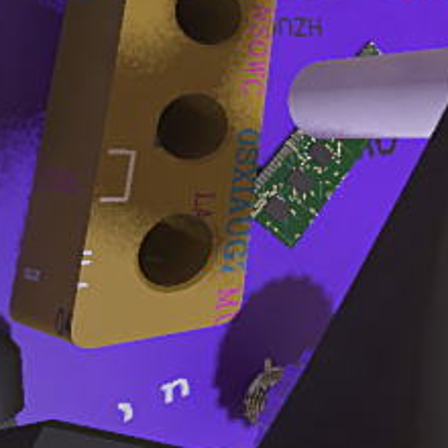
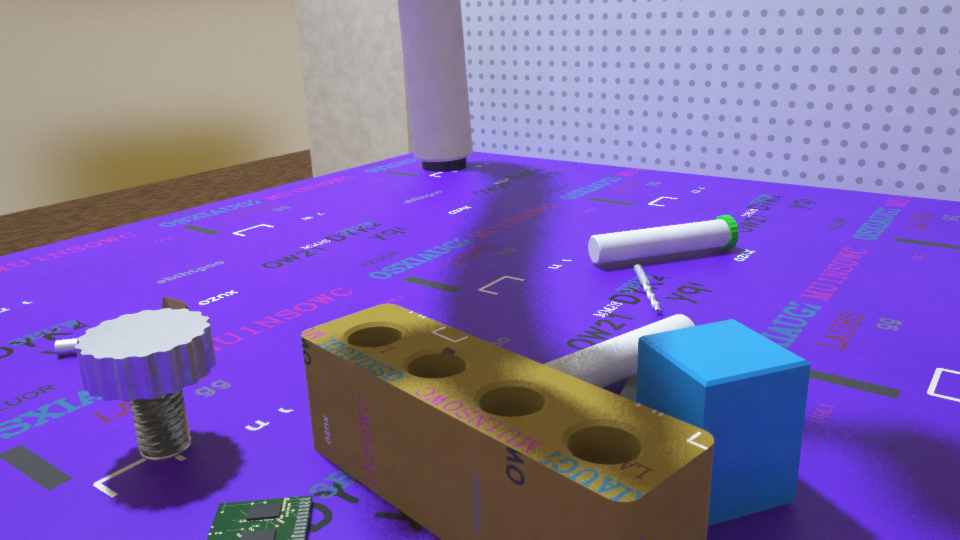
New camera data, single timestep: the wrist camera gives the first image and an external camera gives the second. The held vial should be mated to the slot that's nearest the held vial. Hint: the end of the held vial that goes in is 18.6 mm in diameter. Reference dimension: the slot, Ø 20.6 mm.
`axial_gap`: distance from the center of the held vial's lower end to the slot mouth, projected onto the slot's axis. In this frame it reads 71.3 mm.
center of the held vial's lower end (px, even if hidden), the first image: [321, 99]
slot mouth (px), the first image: [196, 126]
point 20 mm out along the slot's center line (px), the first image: [230, 123]
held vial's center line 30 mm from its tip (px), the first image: [408, 94]
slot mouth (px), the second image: [436, 362]
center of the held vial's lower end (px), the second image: [443, 156]
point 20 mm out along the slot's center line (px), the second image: [433, 308]
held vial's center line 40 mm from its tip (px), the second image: [431, 24]
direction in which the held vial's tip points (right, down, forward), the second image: [0.08, 0.94, 0.33]
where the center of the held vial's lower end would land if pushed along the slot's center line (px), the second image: [453, 361]
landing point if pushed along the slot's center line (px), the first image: [181, 114]
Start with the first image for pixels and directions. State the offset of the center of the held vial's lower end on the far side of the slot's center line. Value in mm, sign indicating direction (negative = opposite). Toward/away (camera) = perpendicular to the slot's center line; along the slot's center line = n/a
-4.2
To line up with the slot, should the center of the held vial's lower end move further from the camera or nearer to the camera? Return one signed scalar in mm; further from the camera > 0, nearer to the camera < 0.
+4.2
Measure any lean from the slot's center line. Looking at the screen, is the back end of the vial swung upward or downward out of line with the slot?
downward
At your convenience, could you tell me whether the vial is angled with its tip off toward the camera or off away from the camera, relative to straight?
Toward
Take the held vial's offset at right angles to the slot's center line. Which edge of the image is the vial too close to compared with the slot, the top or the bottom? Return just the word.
top
